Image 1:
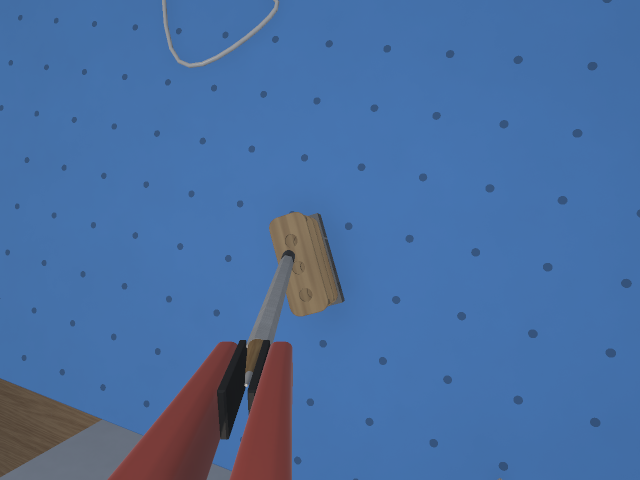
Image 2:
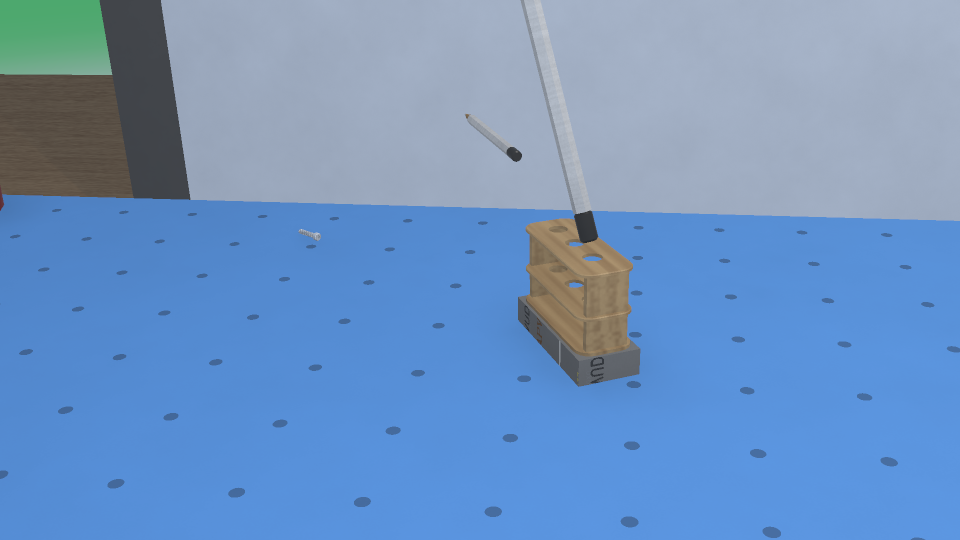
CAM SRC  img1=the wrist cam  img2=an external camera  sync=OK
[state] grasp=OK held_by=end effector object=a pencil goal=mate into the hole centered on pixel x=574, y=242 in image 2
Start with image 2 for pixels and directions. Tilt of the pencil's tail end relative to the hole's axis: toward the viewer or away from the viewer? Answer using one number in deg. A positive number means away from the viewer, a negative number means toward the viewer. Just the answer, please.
13
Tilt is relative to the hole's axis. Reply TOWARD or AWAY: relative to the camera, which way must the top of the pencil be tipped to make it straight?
TOWARD
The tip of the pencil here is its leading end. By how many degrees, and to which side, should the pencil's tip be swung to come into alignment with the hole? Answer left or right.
14 degrees, left
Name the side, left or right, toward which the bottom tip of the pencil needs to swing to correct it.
left
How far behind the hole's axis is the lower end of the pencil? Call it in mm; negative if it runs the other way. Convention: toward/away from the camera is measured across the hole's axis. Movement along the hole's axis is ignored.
-6.8
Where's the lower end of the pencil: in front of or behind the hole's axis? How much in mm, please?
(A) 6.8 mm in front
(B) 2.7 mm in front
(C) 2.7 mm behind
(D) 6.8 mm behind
A
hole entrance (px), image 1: [298, 267]
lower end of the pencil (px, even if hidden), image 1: [288, 255]
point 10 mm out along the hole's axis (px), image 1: [294, 268]
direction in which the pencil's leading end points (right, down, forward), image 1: [0.00, -0.21, 0.98]
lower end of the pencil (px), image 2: [589, 241]
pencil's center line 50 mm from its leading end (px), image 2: [562, 130]
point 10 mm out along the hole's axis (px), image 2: [574, 221]
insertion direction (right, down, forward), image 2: [0.03, 0.92, 0.39]
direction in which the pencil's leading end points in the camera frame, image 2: [0.25, 0.96, 0.15]
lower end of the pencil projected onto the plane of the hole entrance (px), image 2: [589, 248]
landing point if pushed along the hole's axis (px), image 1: [290, 255]
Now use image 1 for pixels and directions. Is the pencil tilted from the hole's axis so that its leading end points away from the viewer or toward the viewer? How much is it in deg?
away, 11°
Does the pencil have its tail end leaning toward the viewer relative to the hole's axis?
yes
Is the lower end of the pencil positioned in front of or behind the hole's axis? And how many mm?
behind, 4.7 mm
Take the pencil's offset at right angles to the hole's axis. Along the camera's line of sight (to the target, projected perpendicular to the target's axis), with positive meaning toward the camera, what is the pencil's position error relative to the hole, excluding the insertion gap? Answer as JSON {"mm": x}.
{"mm": -4.7}
